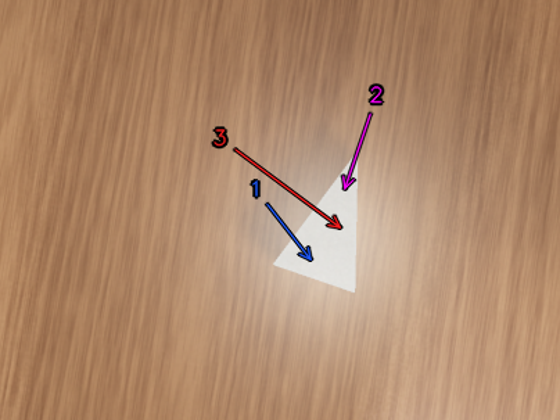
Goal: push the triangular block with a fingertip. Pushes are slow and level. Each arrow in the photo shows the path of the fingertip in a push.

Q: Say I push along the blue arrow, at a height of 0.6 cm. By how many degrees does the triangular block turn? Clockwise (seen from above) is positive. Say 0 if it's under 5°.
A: -34
